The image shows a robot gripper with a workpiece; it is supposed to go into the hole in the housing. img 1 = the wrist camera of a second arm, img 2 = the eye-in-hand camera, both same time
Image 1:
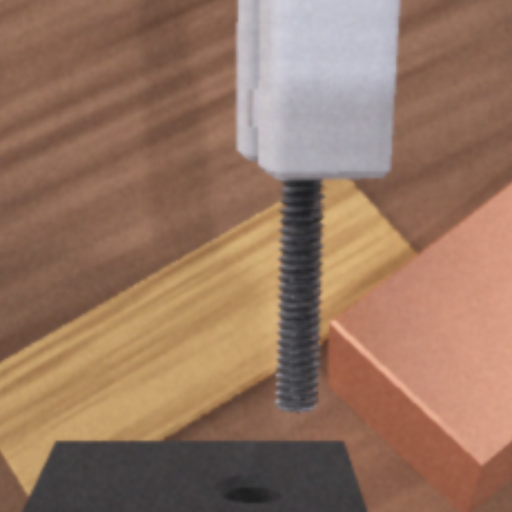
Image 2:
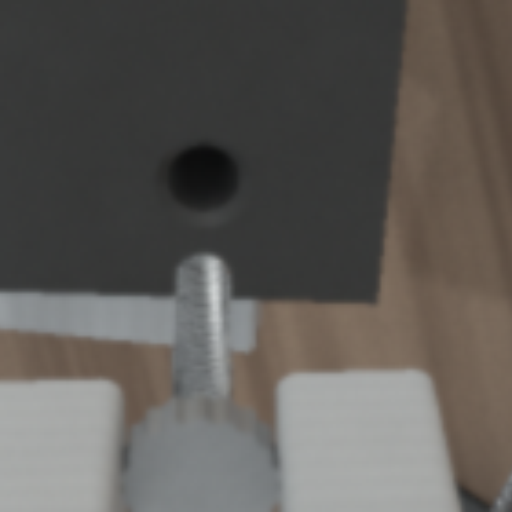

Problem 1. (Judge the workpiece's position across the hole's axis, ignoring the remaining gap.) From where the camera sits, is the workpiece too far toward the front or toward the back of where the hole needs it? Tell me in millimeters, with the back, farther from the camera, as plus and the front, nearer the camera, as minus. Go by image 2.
+4 mm
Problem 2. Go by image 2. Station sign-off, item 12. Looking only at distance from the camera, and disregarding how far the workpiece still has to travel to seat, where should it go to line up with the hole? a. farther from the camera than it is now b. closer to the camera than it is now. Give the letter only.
b
